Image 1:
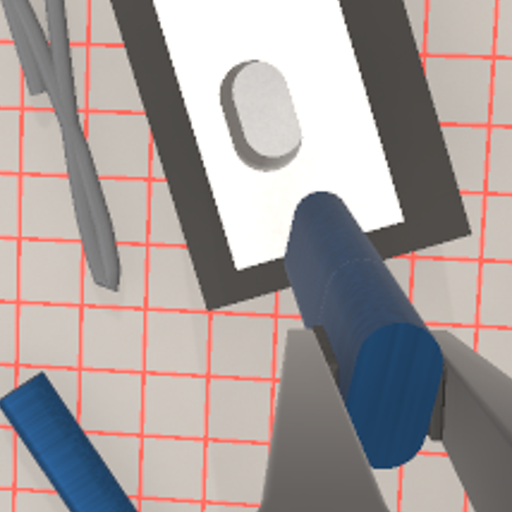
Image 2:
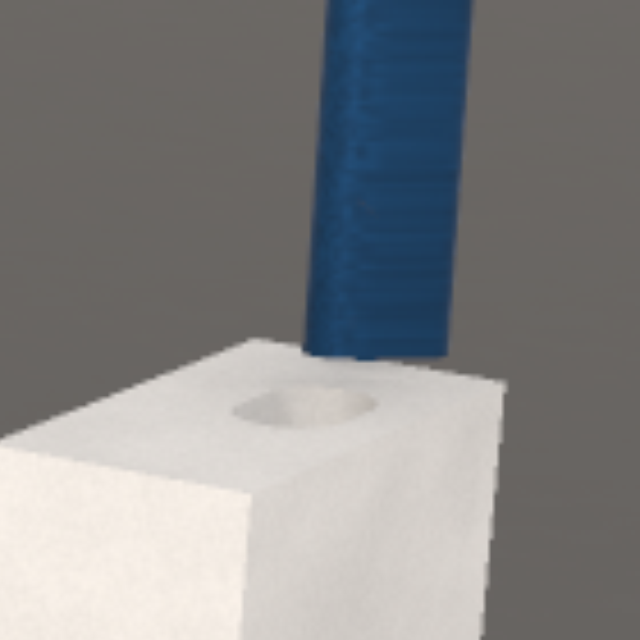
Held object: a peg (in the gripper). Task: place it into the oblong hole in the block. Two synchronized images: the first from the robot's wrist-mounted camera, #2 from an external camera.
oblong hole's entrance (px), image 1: [260, 116]
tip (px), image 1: [316, 239]
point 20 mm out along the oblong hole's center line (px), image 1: [255, 120]
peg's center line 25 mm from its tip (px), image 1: [332, 272]
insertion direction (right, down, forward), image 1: [0.11, -0.12, 0.99]
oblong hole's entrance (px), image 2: [305, 407]
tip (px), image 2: [375, 354]
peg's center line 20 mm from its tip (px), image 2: [388, 169]
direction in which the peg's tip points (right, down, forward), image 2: [-0.03, 0.97, 0.24]
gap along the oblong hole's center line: 1.0 mm
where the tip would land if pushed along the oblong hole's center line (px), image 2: [374, 362]
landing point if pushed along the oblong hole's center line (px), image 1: [316, 238]
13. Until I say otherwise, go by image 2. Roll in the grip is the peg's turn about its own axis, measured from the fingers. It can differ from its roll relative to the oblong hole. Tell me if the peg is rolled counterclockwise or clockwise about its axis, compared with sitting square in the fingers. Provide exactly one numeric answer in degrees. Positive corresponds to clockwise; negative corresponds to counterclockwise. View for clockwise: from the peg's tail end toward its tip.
11
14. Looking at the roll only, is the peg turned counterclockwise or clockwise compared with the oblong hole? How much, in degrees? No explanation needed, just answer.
clockwise, 29°
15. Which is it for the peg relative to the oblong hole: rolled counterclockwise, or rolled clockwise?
clockwise
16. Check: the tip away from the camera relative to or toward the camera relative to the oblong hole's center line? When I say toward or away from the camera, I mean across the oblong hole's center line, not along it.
away
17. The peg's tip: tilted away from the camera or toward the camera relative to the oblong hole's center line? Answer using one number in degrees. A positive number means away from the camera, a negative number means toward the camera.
-7
